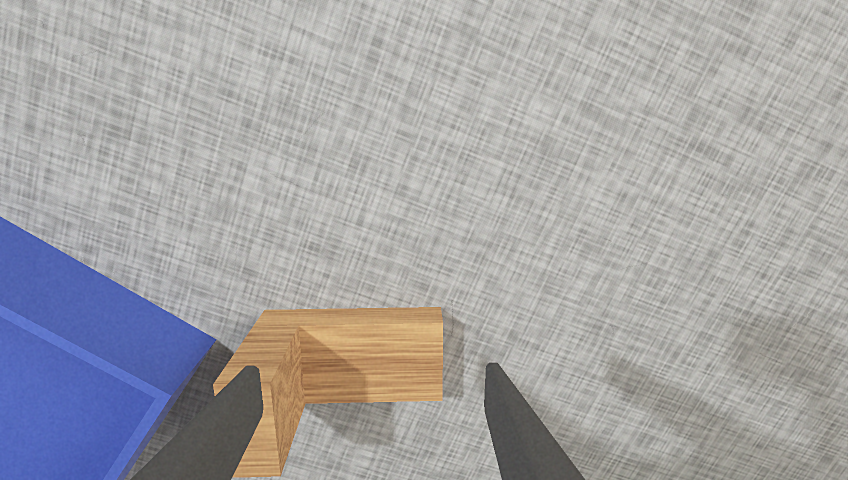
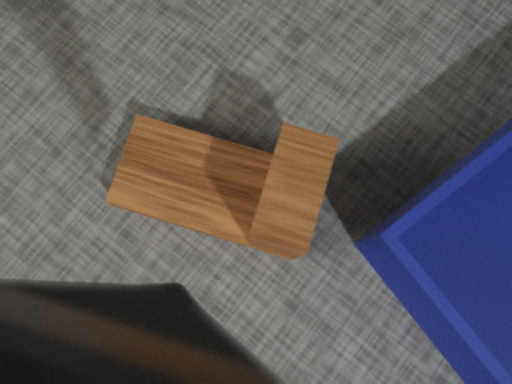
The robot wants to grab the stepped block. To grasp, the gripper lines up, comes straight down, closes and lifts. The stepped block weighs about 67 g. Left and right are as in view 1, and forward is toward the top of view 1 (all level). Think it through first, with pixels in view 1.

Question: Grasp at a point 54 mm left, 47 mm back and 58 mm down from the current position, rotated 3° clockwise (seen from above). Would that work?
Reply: Open fingertips: (182, 403) and (329, 407)
Their height above the table: 50 mm
Way in: clear.
The fingers overlap it by 14 mm from their tips.
Width at the pads: 21 mm
Once gripped, the pads press on it head-on.
Weight: about 67 g
Center of mass: (322, 369), 20 mm horizontally from the middle of where it's gripped
The pads can hold that.
Answer: Yes
